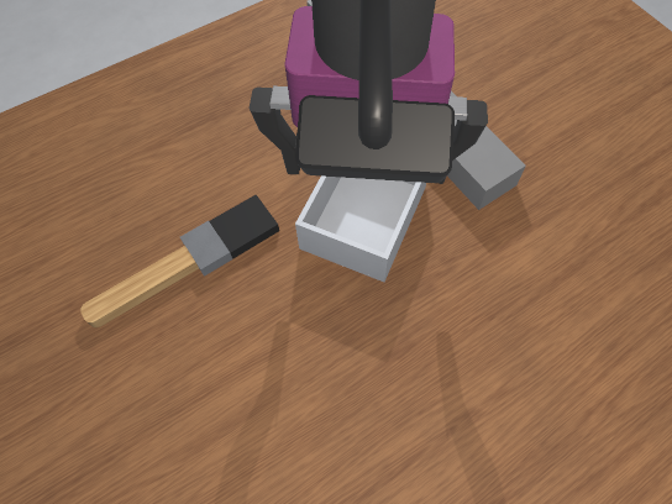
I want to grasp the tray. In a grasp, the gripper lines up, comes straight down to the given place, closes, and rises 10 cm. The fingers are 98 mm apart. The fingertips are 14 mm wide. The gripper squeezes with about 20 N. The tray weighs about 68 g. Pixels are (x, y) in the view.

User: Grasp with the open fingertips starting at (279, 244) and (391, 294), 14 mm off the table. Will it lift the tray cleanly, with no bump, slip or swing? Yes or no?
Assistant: No
